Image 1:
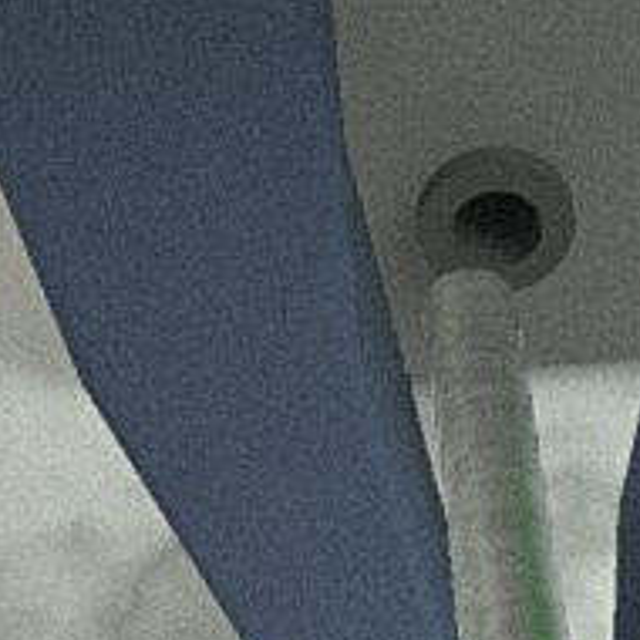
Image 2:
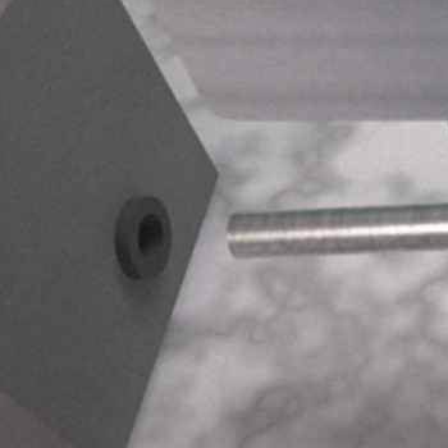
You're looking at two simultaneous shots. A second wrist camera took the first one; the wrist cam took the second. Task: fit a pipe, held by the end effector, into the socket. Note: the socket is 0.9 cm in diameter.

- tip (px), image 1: (469, 309)
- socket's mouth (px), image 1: (496, 230)
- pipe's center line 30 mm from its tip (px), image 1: (500, 531)
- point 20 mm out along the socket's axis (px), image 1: (515, 367)
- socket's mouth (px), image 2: (151, 238)
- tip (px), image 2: (238, 235)
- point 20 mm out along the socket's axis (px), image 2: (259, 238)
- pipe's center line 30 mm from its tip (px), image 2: (406, 228)
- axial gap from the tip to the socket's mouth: 19.2 mm
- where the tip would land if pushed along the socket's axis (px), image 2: (128, 235)
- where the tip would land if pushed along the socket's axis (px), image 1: (453, 176)
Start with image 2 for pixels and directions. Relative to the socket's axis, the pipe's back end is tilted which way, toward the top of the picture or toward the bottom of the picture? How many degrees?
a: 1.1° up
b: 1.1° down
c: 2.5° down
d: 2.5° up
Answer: d
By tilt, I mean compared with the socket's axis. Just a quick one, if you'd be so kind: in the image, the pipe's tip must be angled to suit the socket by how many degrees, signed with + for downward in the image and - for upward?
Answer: -2.5°
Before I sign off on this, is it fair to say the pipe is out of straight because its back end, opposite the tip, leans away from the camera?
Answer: No
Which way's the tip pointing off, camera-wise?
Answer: Away from the camera.
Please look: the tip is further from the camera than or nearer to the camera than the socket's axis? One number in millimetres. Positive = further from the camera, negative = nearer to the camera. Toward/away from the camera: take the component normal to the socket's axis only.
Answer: -7.5
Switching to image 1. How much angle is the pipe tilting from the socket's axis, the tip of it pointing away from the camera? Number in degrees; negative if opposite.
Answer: +3.9
